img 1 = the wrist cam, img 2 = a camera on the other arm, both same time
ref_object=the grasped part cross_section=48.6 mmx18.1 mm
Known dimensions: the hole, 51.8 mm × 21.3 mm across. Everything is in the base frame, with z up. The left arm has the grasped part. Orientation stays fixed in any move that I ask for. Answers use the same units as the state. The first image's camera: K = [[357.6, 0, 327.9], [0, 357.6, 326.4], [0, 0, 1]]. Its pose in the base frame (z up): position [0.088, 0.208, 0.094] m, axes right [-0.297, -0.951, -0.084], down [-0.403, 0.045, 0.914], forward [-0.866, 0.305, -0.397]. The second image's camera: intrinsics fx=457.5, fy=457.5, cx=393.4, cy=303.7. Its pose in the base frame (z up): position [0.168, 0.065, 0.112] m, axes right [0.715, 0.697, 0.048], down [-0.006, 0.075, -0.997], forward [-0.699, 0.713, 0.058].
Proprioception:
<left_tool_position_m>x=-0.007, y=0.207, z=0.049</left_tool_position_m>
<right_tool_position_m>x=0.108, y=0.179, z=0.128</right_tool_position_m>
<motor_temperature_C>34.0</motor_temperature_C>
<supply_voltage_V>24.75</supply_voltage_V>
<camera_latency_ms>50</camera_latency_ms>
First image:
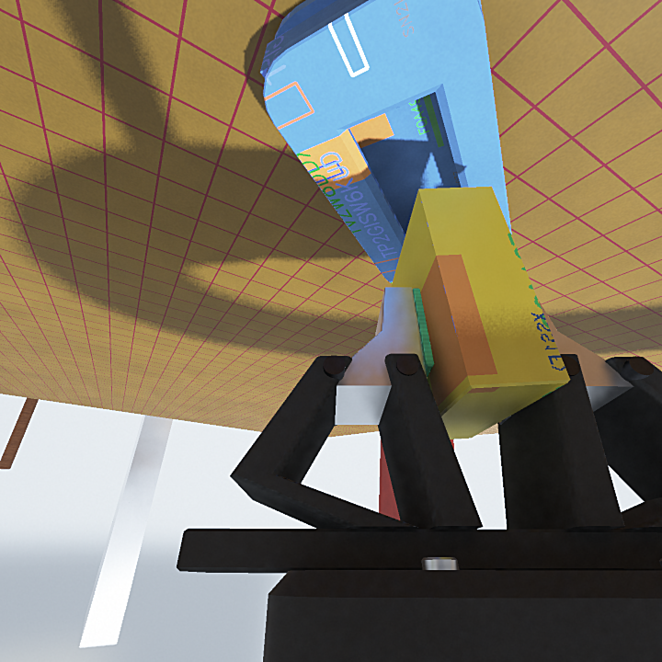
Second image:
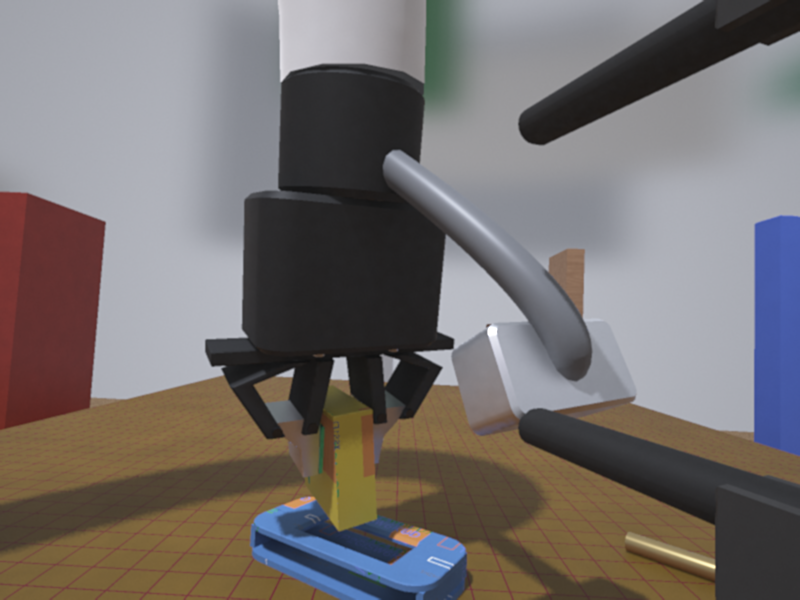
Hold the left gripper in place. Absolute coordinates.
x=-0.007, y=0.207, z=0.049
